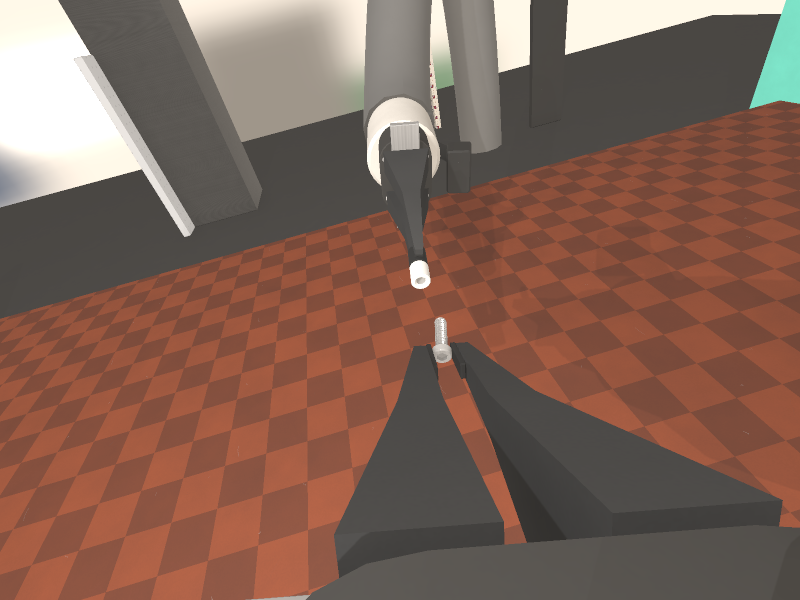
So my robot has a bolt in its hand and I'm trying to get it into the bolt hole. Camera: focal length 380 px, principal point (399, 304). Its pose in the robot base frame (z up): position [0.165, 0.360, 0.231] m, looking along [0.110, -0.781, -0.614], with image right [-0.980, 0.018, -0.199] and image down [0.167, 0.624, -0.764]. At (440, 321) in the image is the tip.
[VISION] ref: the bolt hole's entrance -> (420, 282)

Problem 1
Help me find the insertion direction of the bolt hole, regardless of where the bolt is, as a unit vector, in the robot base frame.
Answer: [0.02, -0.99, 0.10]

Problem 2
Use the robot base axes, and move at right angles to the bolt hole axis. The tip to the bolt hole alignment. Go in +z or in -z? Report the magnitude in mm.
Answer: -z, 25.7 mm

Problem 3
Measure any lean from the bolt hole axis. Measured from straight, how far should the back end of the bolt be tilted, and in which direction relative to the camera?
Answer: 6°, away from the camera

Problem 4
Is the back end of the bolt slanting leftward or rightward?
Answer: It slants leftward.

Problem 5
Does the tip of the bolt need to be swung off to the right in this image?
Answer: No.

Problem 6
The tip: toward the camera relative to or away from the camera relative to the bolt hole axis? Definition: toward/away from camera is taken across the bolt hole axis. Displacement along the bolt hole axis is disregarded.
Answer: toward

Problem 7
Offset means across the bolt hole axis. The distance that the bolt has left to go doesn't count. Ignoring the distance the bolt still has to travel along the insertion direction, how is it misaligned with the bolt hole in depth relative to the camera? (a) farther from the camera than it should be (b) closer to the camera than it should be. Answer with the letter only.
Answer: b

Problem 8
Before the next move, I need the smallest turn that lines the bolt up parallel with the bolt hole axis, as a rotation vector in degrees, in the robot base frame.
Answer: [-6, 0, 5]

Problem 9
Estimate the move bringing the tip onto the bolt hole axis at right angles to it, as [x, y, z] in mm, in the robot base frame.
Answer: [7.0, -2.5, -25.7]

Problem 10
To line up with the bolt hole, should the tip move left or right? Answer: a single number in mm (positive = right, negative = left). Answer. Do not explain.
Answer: -6.3

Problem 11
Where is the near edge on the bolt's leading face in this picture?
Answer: (439, 317)

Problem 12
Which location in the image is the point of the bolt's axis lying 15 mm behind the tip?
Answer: (441, 346)

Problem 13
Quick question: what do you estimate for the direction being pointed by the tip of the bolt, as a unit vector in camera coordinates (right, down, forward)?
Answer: [0.05, -0.63, 0.77]

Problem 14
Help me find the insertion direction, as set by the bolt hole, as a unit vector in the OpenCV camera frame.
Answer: [-0.05, -0.70, 0.72]

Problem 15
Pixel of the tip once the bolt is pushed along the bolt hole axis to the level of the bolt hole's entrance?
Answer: (426, 243)
